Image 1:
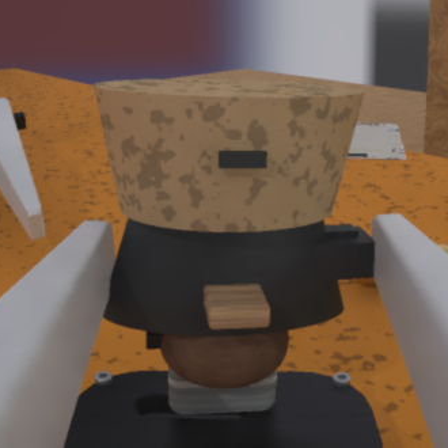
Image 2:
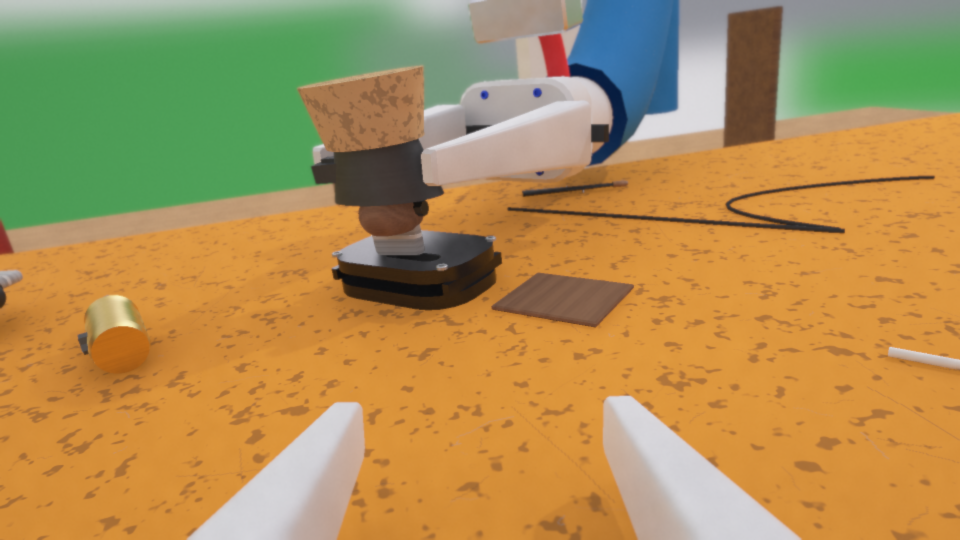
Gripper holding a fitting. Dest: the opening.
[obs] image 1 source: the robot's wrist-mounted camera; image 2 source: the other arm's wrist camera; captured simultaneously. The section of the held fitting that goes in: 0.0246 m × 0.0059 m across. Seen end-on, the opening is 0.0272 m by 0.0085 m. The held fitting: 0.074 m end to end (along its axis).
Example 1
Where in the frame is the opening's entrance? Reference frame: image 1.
(191,406)
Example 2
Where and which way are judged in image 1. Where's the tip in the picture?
(222,405)
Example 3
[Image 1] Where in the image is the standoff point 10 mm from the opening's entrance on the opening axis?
(190,372)
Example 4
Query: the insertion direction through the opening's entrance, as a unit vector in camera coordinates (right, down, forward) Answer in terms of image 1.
[0.00, 0.99, 0.15]
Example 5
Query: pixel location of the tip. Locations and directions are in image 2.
(400,252)
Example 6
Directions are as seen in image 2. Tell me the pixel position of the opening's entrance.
(412,255)
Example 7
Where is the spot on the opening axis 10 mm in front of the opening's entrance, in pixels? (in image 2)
(409,233)
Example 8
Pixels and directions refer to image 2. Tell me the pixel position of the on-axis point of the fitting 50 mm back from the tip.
(373,138)
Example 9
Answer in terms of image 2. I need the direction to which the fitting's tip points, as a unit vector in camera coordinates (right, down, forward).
[0.17, 0.91, 0.38]
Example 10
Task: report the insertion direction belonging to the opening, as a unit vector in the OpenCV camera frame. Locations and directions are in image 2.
[0.11, 0.93, 0.34]
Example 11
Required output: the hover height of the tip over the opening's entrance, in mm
0.7 mm
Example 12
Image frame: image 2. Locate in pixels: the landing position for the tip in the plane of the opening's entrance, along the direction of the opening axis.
(401,253)
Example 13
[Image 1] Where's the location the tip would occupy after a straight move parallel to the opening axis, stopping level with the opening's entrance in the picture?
(222,408)
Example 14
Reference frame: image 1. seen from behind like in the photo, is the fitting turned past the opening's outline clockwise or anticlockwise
anticlockwise
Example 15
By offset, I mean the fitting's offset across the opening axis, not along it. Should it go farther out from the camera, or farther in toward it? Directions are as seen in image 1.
Farther out from the camera, 1.0 mm.
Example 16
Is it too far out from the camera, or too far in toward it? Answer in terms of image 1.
Too far in toward the camera, 1.0 mm.
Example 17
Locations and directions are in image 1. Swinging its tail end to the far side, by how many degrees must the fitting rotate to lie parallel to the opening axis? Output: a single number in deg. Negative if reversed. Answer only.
-4
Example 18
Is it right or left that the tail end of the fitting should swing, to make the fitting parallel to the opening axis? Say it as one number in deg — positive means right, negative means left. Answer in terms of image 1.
-2
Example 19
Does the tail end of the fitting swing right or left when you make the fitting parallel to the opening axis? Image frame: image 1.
Left
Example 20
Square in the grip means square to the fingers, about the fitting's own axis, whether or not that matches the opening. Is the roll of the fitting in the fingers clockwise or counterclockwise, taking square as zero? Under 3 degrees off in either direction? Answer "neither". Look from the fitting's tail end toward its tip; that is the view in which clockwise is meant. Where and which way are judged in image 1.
Counterclockwise
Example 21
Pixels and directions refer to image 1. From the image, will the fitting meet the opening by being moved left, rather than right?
Yes
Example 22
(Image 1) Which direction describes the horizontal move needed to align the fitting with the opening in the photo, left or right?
Left
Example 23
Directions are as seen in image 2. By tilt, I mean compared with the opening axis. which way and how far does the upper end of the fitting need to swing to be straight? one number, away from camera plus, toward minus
+2°
